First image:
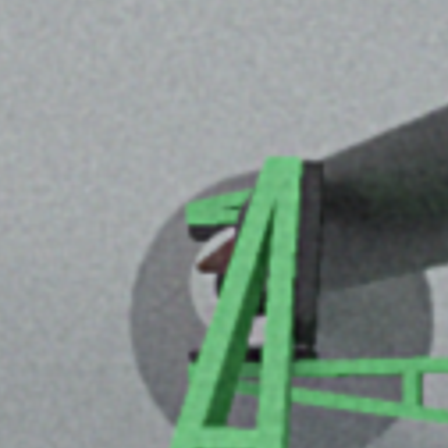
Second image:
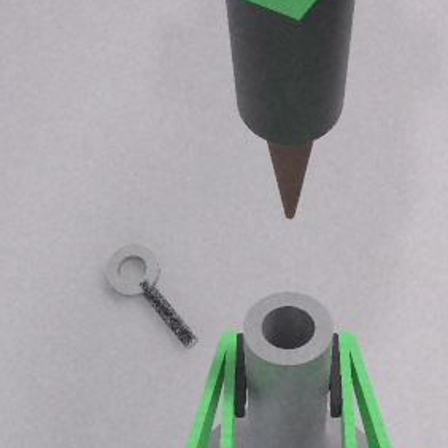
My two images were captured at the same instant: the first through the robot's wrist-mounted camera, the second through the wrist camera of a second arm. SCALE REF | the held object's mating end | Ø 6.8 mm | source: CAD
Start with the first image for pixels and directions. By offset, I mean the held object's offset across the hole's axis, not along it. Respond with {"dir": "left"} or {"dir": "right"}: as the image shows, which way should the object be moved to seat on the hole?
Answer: {"dir": "right"}

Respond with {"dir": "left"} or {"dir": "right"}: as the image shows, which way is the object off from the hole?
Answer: {"dir": "left"}

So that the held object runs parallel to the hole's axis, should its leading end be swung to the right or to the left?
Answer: Right

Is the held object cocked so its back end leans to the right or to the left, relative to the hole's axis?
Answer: Right

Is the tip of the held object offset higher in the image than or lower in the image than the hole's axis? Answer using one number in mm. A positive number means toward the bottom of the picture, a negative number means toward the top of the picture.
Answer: 0
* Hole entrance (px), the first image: (250, 284)
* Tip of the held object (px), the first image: (202, 266)
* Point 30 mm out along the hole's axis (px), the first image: (227, 259)
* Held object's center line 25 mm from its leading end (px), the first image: (274, 243)
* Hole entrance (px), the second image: (288, 327)
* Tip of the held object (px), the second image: (290, 214)
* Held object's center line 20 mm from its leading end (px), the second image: (290, 146)
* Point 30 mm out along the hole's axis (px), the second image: (289, 184)
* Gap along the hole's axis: 21 mm
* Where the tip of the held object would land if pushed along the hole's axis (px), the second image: (289, 309)
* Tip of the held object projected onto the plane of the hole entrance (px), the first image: (220, 283)

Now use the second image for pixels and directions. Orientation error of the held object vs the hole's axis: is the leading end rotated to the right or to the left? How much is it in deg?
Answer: 0.2° right
